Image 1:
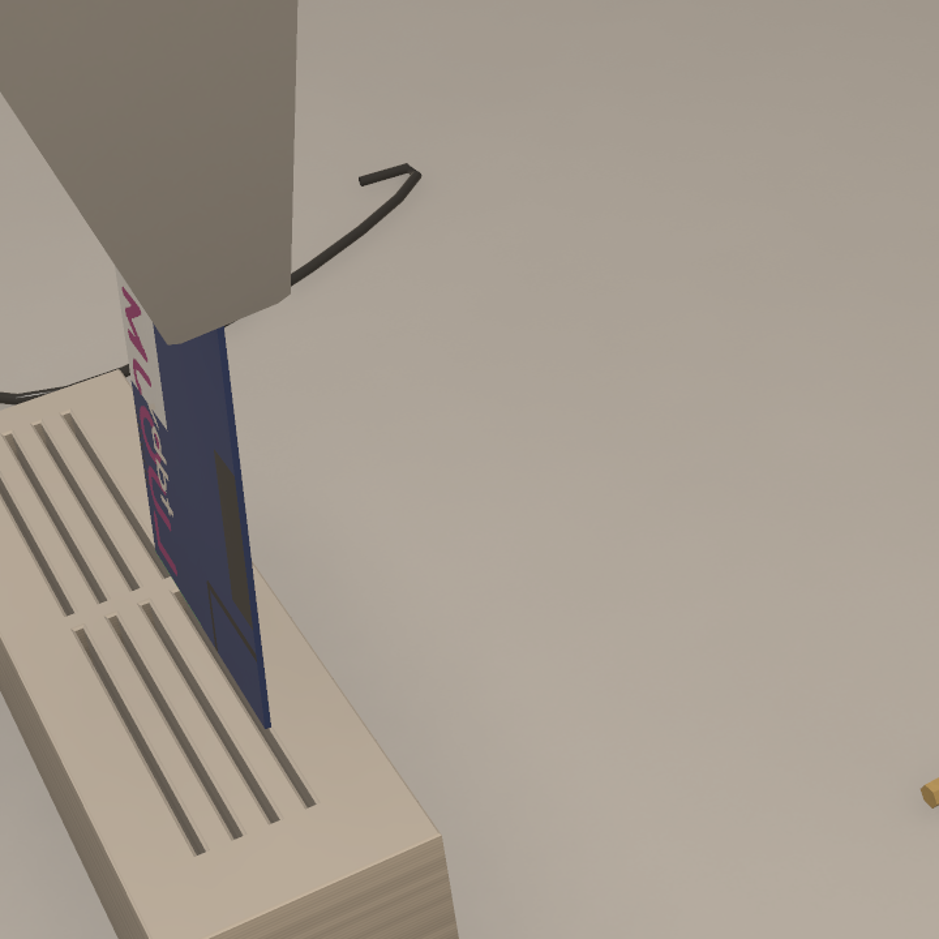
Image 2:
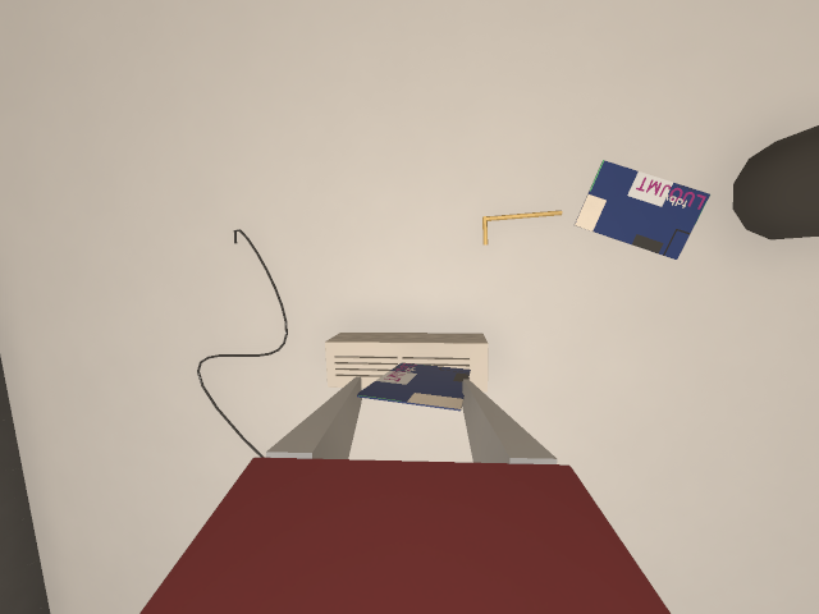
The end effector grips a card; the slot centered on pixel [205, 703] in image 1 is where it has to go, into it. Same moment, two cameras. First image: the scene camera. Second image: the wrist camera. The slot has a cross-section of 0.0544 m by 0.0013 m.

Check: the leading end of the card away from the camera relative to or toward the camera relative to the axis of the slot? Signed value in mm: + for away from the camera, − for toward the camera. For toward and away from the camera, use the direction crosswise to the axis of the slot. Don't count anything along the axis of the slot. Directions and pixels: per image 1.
0
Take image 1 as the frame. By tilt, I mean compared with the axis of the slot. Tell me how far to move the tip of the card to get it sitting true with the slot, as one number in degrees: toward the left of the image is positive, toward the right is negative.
-5°
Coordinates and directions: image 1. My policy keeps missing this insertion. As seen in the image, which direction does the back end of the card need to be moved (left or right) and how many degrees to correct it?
Left, 5 degrees
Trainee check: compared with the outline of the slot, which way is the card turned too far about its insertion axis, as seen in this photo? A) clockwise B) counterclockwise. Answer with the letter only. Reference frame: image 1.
A
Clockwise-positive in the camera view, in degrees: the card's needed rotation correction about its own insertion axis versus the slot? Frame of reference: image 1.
-3°
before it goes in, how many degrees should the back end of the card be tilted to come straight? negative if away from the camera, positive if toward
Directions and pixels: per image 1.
+8°
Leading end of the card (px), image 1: (209, 634)
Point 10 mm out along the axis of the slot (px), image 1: (192, 652)
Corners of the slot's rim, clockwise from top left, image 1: (142, 606), (150, 603), (276, 812), (267, 816)
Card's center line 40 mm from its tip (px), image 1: (175, 378)
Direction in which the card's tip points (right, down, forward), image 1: [0.05, 0.89, 0.45]
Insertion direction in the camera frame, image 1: [0.11, 0.80, 0.59]
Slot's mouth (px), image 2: (435, 364)
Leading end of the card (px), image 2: (435, 366)
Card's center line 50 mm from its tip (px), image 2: (421, 383)
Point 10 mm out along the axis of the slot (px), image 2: (435, 369)
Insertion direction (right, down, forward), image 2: [0.13, -0.13, 0.98]
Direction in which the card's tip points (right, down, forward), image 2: [0.25, -0.01, 0.97]
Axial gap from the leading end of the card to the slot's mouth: 12 mm
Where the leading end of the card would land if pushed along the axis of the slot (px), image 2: (435, 361)
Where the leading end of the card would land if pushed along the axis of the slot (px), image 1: (224, 696)
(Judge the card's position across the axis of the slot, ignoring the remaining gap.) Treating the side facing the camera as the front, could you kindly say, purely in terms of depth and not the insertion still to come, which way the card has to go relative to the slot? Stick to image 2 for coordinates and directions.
Toward the back
